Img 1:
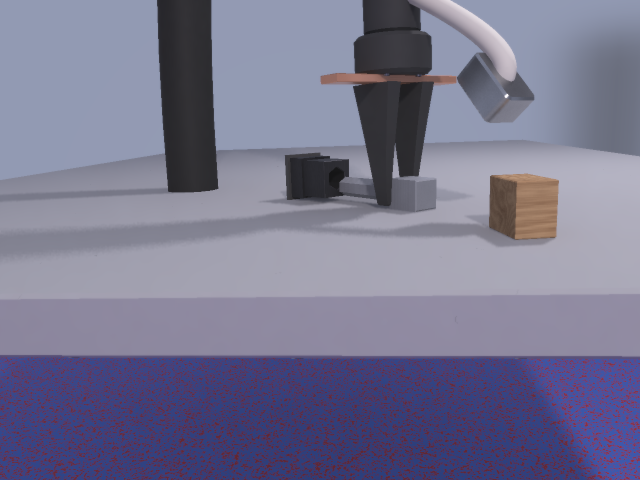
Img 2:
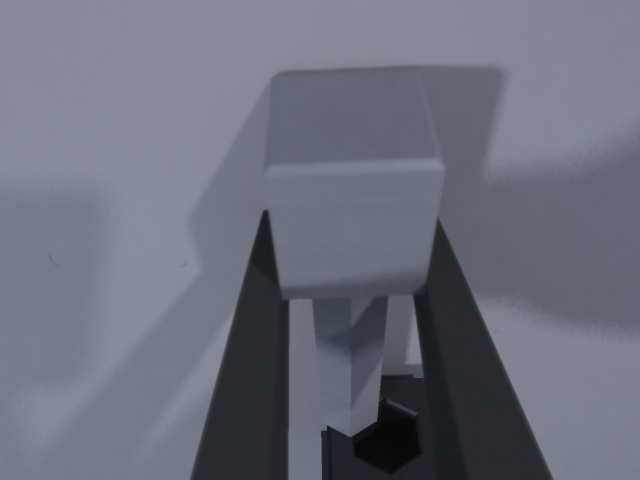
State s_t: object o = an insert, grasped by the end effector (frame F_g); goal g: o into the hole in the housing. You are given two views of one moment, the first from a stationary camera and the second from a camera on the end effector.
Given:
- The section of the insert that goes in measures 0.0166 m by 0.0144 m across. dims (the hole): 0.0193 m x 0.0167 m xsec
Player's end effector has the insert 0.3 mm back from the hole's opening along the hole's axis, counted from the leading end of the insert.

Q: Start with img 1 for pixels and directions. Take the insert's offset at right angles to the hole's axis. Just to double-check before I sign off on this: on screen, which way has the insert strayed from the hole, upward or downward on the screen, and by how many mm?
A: Downward, 6 mm

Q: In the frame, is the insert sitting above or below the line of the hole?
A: Below

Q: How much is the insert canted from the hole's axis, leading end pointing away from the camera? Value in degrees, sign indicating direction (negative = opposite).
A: +1

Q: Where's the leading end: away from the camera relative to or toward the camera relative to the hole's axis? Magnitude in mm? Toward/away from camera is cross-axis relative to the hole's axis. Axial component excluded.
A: away, 10 mm

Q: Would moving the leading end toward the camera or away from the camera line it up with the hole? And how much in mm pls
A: toward, 10 mm

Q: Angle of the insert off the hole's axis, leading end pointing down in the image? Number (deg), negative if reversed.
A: -1

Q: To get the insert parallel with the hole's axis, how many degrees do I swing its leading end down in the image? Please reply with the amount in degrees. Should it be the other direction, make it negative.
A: +1
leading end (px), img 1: (345, 186)
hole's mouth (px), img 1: (337, 178)
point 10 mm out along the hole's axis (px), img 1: (344, 179)
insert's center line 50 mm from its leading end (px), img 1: (385, 190)
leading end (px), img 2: (348, 407)
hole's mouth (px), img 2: (385, 433)
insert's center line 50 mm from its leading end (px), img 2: (349, 297)
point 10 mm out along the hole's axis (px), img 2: (387, 417)
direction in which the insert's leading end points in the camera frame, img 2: [0.04, 0.67, 0.74]
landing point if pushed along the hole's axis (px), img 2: (348, 407)
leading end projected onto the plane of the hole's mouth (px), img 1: (345, 186)

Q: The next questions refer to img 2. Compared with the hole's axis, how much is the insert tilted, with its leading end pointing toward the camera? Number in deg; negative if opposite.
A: 0
